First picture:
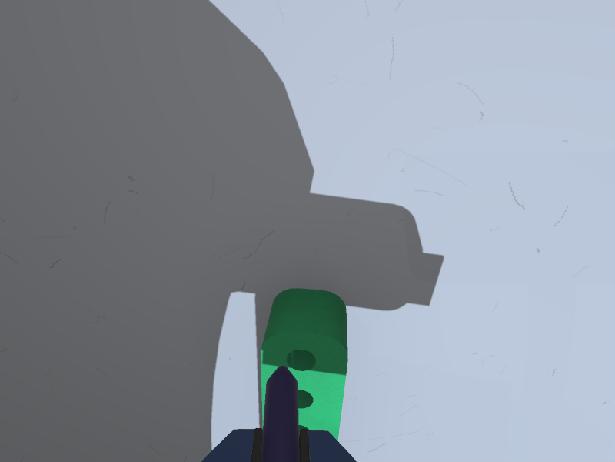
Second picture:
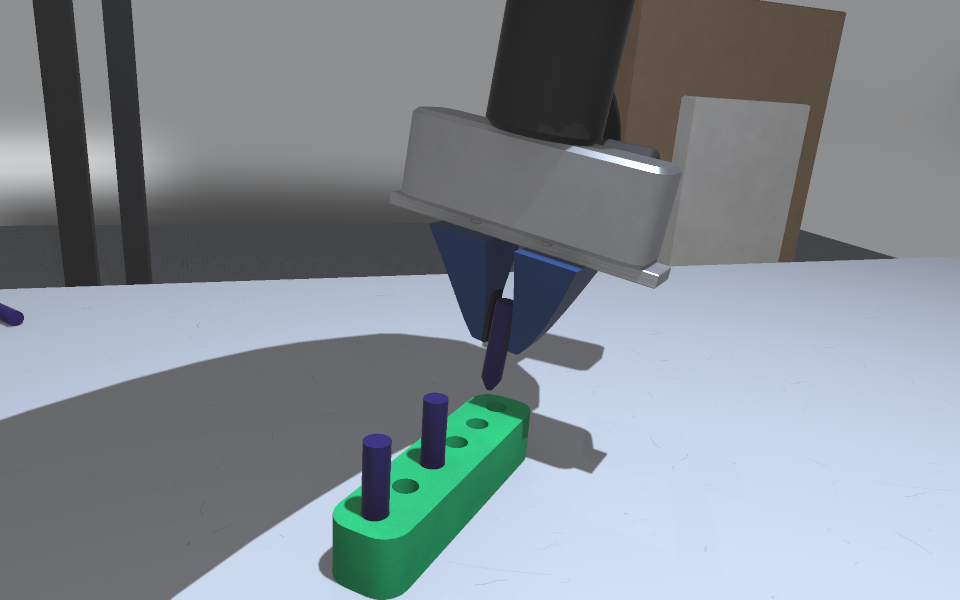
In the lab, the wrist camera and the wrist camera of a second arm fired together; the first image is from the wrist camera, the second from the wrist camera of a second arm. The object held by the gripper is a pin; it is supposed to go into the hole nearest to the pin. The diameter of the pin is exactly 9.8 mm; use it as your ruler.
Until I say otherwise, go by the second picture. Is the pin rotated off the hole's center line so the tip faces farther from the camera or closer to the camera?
farther
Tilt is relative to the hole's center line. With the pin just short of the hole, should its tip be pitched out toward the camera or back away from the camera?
Out toward the camera
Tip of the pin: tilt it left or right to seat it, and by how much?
Right by 6°
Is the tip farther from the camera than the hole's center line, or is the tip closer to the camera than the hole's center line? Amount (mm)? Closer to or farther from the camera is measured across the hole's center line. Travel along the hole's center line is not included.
5 mm farther
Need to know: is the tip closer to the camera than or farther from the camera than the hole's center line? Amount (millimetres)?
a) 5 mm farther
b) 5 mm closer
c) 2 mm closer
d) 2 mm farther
a
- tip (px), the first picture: (282, 369)
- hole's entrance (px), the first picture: (301, 360)
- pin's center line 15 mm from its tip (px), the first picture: (281, 411)
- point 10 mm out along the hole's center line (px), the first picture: (298, 384)
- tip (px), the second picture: (489, 388)
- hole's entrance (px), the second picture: (496, 407)
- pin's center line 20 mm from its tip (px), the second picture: (497, 350)
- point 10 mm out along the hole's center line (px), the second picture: (497, 387)
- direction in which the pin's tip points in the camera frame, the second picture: [-0.18, 0.92, 0.34]
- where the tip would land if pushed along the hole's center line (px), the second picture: (488, 401)
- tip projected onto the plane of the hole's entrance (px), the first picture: (285, 353)
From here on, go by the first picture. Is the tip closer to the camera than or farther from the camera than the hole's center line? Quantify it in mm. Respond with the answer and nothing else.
2 mm closer
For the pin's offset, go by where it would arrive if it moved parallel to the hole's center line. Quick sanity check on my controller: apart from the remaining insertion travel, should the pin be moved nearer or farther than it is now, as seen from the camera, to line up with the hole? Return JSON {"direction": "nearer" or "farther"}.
{"direction": "farther"}
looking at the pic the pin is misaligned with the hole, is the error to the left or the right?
to the left
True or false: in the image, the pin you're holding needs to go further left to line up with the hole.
False
